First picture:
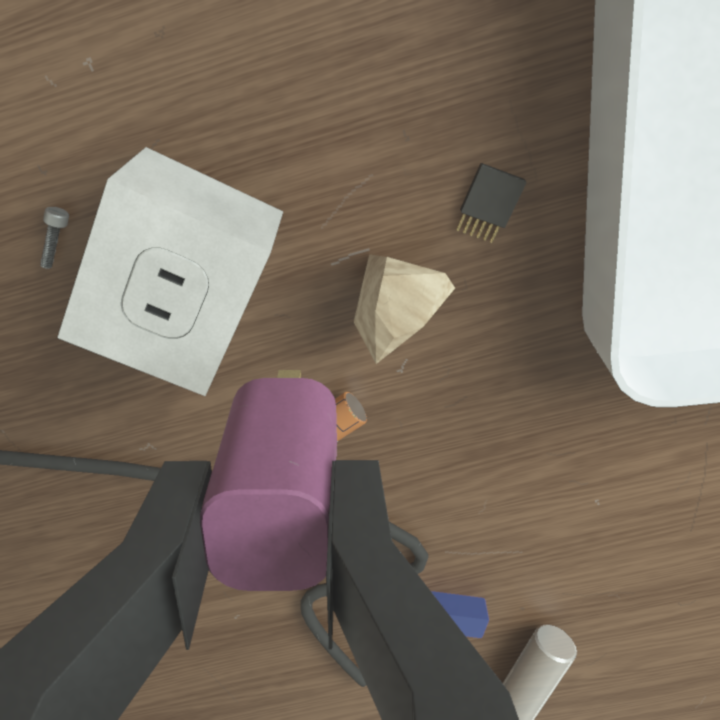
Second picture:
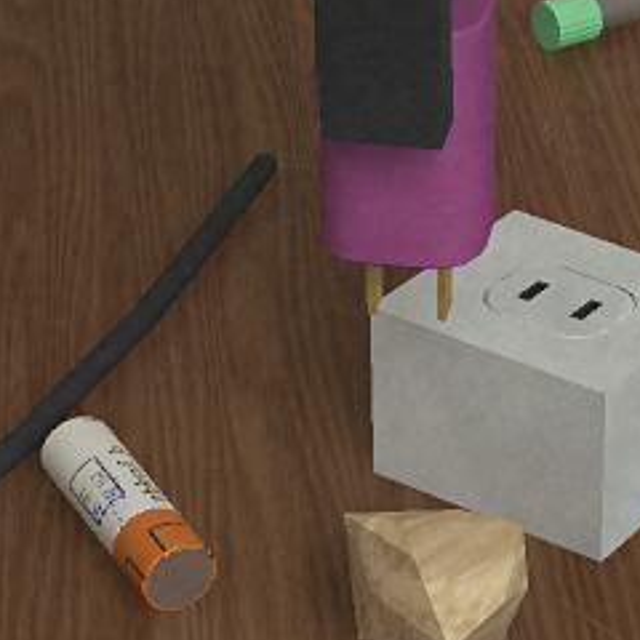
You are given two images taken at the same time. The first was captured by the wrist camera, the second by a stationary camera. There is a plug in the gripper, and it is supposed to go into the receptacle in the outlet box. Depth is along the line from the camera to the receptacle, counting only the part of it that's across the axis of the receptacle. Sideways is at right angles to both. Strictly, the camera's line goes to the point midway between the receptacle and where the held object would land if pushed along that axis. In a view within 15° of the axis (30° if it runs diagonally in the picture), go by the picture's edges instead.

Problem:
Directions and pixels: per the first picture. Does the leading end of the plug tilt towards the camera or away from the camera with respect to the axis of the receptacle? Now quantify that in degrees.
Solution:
0°

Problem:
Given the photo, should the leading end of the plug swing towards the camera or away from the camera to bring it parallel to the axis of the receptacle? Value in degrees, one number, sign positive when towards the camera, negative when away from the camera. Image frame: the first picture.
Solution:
0
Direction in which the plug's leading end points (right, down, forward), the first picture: [0.00, -0.49, 0.87]

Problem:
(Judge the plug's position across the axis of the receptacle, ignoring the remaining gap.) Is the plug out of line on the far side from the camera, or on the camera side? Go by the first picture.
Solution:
On the far side from the camera, 6 mm.
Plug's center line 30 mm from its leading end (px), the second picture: [408, 166]
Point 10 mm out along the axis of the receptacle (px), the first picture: [156, 309]
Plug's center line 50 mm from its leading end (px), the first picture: [272, 504]
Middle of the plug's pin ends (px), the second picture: [410, 310]
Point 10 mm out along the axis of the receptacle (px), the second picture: [560, 257]
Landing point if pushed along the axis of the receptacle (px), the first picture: [296, 359]
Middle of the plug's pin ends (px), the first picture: [291, 390]

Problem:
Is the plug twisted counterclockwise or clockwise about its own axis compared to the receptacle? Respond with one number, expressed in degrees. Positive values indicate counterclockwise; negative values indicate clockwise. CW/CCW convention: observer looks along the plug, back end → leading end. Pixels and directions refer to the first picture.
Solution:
27

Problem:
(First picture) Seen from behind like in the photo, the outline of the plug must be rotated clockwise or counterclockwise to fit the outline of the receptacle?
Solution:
clockwise
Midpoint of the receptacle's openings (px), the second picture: [559, 300]

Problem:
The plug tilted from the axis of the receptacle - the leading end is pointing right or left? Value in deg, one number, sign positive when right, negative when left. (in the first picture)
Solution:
0
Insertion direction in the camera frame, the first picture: [0.00, -0.49, 0.87]

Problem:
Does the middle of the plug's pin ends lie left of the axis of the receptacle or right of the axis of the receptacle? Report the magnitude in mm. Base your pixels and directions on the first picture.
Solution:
Right, 44 mm

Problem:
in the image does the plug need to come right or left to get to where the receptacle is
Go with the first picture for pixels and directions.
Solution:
left
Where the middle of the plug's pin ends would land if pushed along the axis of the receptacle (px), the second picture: [411, 395]
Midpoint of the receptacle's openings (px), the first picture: [164, 294]
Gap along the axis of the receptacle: 19 mm

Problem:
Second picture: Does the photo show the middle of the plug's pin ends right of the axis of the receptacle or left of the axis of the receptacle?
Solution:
Left

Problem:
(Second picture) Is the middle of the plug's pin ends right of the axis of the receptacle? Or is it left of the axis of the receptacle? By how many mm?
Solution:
Left, 28 mm
